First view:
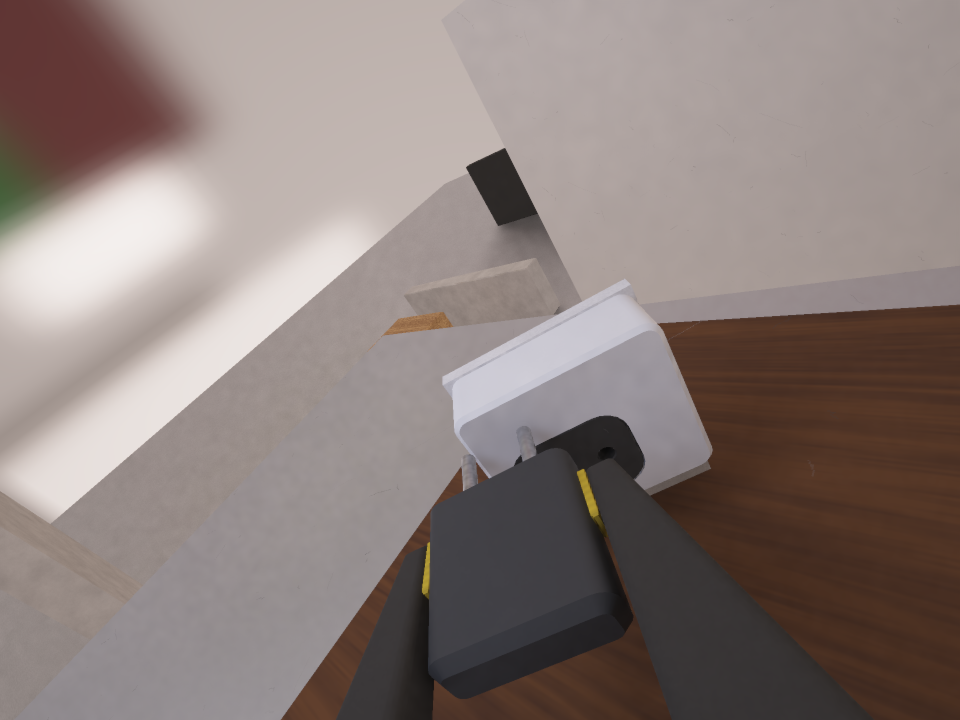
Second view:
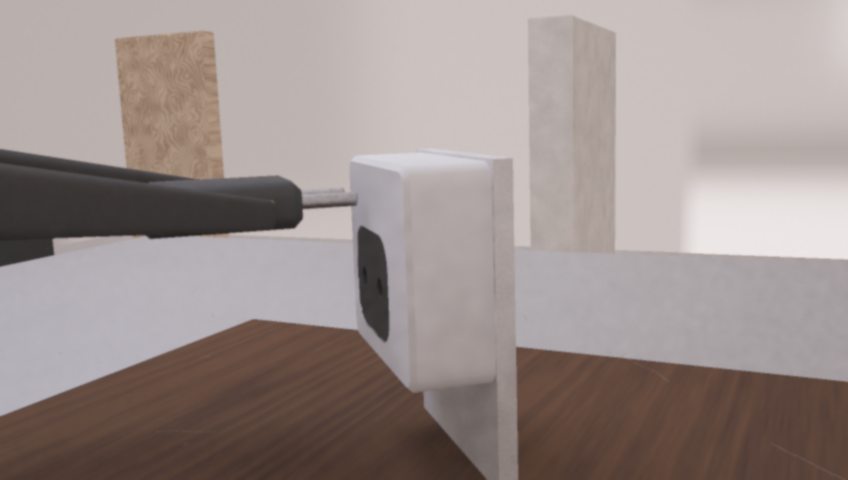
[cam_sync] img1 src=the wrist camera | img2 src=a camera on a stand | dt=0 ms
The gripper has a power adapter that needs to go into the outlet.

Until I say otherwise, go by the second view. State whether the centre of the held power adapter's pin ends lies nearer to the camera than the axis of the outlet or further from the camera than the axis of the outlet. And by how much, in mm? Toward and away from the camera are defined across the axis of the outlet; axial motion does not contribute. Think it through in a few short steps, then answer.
The second view: tip at [350, 196], outlet at [372, 281]
The first view: tip at [495, 445], outlet at [579, 467]
Let g be the gap along the axis, d the offset away from the second view's camera, and s the offset downward in the second view
s ≈ -26.5 mm
In the second view it looks 4.3 mm out along the axis: 0.98 g + 0.22 d + 0.01 s = 4.3
In the first view it looks -21.1 mm across the axis (right is positive): -0.95 d + 0.3 s = -21.1
Solving: g = 1.6 mm, d = 13.8 mm
Answer: further, 13.8 mm

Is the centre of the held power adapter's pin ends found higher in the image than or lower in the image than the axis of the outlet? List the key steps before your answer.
Tip at [350, 196], outlet at [372, 281]
Gap along the axis ≈ 1.6 mm
Pushed straight in, it lands at [355, 196]
Its miss has a component of 86.8 px toward the top of the picture
Scale that way ≈ 3.28 px/mm
Offset = 86.8 / 3.28 = 26.5 mm
Answer: higher
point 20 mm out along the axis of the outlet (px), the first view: [598, 515]
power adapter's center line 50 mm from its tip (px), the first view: [520, 598]
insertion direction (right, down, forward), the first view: [-0.07, -0.48, 0.88]
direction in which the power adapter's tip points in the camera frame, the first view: [-0.07, -0.48, 0.88]
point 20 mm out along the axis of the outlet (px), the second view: [304, 288]
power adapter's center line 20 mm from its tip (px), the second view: [286, 200]
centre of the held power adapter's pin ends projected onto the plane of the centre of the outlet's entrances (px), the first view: [494, 441]
